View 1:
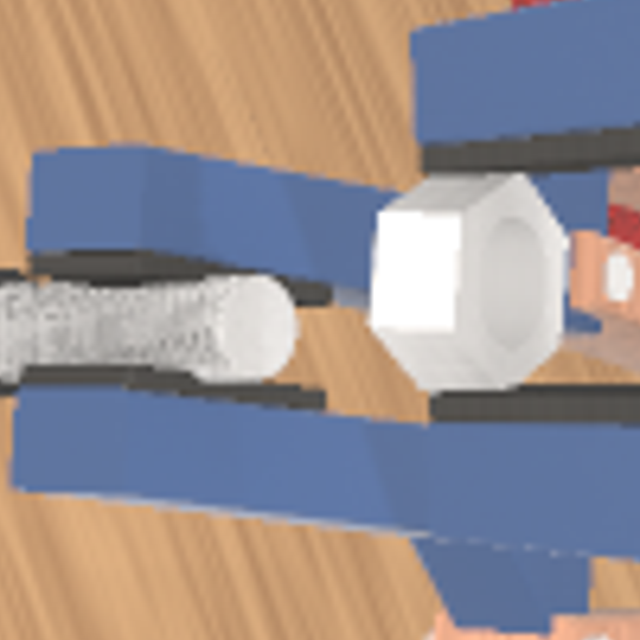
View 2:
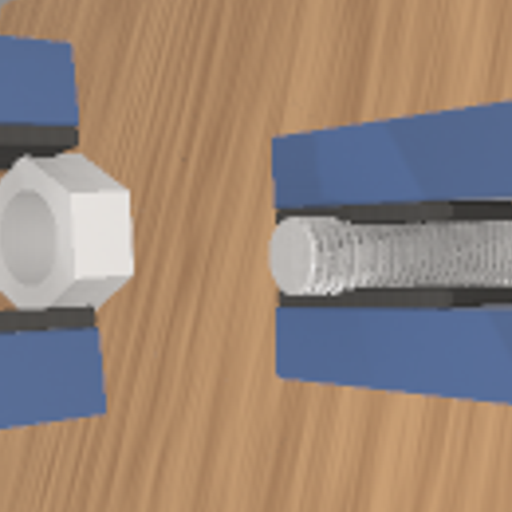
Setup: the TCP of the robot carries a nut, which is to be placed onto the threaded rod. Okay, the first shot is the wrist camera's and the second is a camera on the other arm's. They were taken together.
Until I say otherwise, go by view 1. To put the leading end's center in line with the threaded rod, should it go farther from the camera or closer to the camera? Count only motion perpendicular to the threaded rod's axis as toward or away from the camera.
Farther

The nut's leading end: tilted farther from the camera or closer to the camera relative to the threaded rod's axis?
Closer

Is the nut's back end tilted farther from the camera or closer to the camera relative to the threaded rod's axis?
Farther
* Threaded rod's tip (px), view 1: (259, 327)
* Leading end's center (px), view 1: (427, 280)
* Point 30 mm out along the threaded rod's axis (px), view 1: (566, 320)
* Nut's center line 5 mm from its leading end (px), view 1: (489, 282)
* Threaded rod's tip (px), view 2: (290, 256)
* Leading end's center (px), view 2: (88, 235)
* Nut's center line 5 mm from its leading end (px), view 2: (44, 237)
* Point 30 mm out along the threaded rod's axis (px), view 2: (8, 264)
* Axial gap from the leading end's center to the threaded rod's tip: 20 mm
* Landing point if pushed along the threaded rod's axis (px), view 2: (270, 232)
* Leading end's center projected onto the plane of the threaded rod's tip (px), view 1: (227, 288)

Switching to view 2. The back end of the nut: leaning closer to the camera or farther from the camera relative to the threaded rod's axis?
Closer

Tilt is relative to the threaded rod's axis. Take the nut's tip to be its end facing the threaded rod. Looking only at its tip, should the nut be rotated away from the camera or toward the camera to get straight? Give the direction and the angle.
Toward the camera, 10°
